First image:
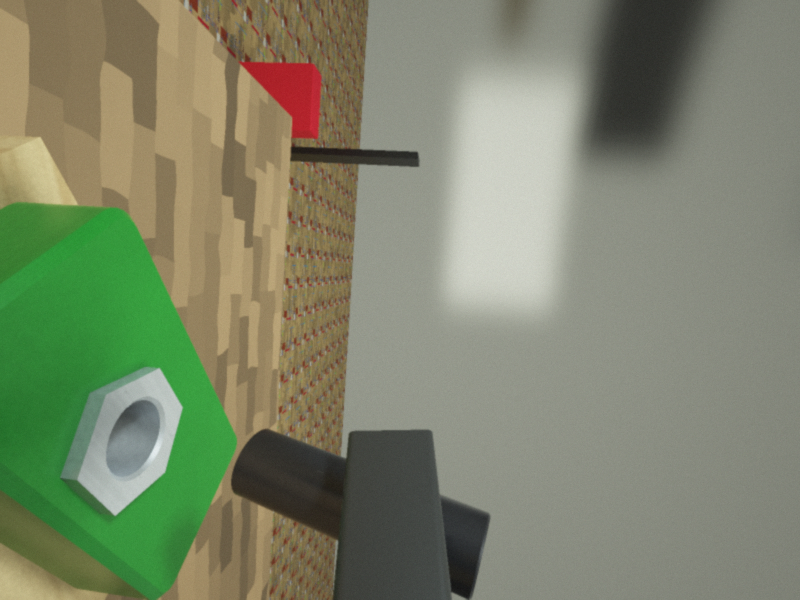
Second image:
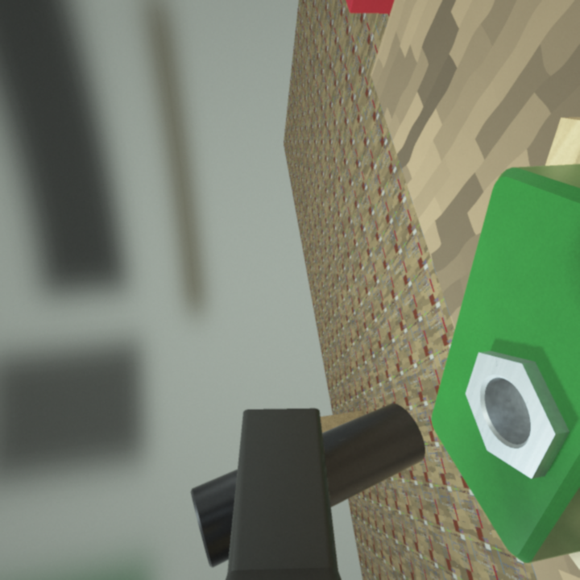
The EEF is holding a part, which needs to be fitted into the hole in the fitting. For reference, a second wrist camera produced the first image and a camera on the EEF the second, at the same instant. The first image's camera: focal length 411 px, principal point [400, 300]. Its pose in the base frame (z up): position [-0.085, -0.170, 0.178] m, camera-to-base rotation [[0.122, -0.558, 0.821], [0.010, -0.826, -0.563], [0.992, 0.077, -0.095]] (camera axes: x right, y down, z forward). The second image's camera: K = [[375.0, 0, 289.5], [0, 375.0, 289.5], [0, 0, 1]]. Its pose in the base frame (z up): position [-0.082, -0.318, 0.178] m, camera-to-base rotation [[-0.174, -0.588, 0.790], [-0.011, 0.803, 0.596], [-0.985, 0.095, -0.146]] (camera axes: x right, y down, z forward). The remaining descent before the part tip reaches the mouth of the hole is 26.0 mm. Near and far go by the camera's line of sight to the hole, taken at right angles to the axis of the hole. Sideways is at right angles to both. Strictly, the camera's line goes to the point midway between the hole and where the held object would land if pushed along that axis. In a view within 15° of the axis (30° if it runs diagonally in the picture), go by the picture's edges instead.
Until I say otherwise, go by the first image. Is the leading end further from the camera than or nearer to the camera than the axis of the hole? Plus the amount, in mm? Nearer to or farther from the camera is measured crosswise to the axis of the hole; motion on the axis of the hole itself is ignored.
0.4 mm nearer
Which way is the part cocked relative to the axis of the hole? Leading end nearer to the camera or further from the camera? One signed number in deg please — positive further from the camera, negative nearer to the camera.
8.1
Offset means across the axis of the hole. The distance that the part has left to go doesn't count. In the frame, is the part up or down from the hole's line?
It's down from the line in the frame.
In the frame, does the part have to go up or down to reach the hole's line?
It has to go up in the frame.
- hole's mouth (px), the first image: [138, 437]
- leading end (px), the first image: [254, 461]
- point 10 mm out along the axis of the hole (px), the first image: [183, 443]
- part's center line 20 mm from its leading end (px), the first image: [343, 498]
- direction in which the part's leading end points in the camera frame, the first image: [-0.93, -0.22, 0.30]
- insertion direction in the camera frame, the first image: [-0.99, -0.08, 0.10]
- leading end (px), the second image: [404, 432]
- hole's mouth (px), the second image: [503, 410]
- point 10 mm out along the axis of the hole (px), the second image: [464, 416]
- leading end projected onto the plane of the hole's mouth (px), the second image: [508, 415]
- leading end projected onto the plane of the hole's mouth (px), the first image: [134, 447]
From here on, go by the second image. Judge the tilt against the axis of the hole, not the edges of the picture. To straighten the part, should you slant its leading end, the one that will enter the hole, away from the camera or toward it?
toward
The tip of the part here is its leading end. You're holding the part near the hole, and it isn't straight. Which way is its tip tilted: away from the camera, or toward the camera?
away
